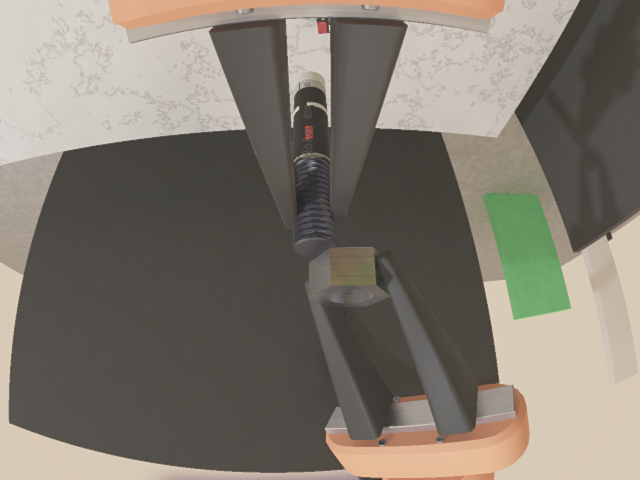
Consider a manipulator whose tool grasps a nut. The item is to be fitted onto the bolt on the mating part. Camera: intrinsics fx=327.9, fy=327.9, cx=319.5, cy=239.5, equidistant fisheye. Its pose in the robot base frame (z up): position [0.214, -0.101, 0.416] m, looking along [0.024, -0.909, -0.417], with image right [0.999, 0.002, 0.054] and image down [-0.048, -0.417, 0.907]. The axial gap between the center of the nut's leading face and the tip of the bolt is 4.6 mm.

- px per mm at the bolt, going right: 2.2
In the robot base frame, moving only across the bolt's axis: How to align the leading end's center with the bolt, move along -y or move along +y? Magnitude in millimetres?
+y, 6 mm
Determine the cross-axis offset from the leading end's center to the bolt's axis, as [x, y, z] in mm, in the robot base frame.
[-15.7, 5.8, -0.7]
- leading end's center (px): [348, 262]
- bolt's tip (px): [314, 248]
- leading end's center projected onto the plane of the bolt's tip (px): [348, 253]
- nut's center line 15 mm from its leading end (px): [350, 292]
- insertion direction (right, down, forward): [-0.04, -0.88, 0.48]
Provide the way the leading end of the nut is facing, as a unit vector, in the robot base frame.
[0.05, -0.04, -1.00]
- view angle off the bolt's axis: 63°
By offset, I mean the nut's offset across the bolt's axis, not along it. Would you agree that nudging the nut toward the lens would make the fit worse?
No
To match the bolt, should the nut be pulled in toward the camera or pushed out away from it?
Pulled in
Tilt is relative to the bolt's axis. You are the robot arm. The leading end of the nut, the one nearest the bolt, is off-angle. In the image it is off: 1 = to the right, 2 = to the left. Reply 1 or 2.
1
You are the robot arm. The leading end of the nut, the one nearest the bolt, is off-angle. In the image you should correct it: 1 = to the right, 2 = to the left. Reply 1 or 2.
2
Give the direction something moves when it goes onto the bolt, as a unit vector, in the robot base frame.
[0.02, -0.07, -1.00]
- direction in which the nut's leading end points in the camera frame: [0.00, -0.89, 0.46]
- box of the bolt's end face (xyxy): [294, 239, 334, 257]
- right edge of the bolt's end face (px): [334, 247]
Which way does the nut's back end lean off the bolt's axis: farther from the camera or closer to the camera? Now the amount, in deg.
farther, 1°
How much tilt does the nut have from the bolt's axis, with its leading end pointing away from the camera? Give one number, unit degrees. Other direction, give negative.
-1
